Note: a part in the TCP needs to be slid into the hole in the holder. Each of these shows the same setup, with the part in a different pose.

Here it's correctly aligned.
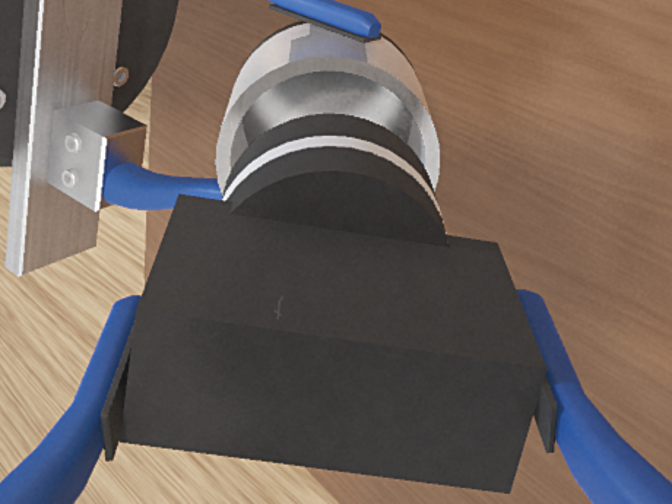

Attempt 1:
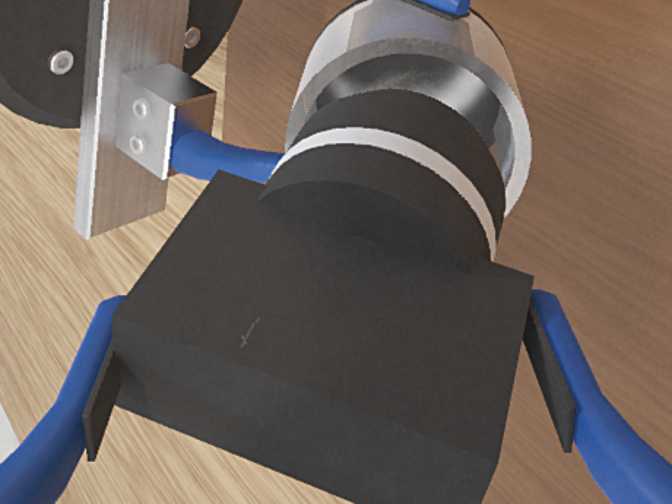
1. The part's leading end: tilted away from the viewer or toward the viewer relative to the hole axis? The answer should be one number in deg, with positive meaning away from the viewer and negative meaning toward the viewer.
-10
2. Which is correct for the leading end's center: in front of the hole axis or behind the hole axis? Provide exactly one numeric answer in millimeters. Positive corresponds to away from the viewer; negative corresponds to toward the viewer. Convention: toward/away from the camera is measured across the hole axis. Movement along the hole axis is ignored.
-0.3
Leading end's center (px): (405, 163)

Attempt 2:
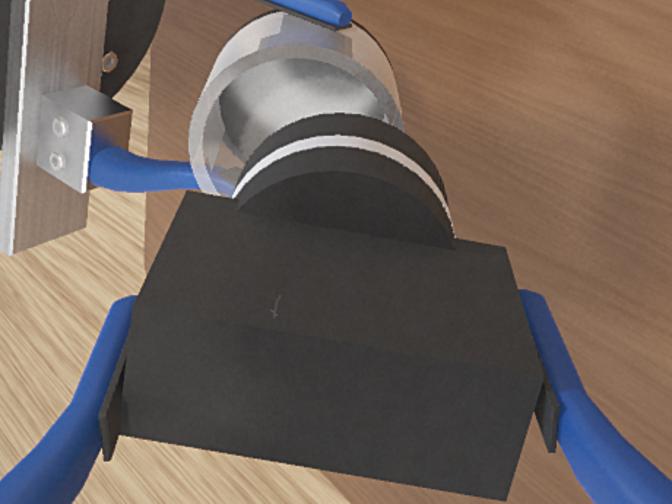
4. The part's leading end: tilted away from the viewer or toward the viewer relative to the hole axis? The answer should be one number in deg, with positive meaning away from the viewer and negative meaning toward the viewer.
0
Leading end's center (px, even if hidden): (341, 195)

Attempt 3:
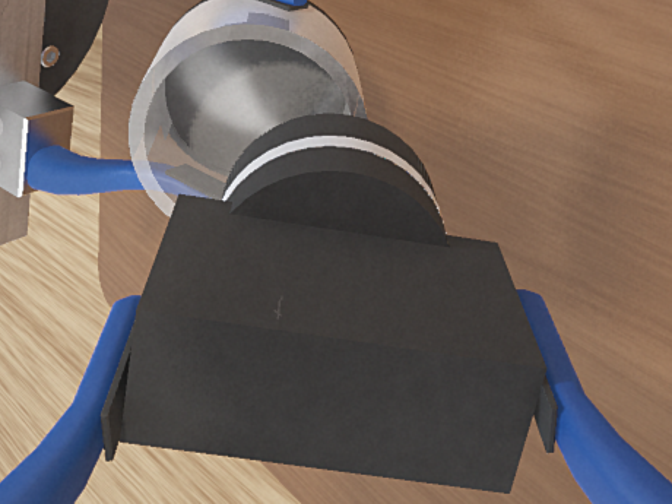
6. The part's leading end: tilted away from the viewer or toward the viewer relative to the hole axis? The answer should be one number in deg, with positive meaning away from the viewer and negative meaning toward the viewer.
0
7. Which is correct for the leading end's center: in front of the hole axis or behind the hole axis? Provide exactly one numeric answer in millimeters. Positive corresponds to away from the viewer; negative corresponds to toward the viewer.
6.3
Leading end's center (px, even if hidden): (328, 196)

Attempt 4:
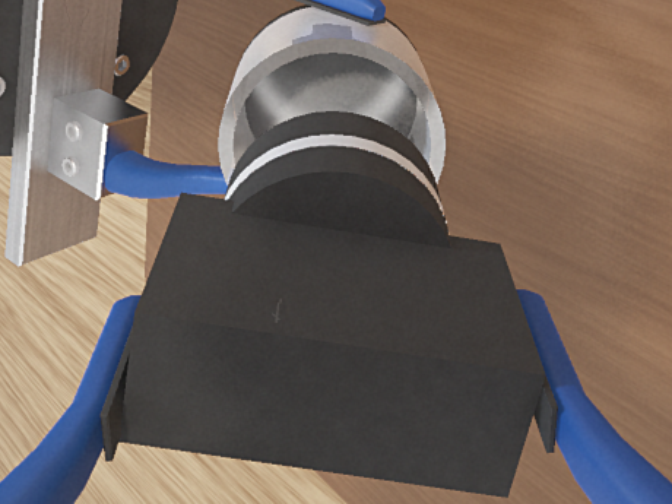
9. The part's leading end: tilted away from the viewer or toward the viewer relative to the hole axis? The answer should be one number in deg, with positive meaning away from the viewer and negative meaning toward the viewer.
-1
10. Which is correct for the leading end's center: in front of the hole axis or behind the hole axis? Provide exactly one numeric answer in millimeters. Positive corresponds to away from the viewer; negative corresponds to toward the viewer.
2.5
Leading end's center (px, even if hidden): (332, 193)
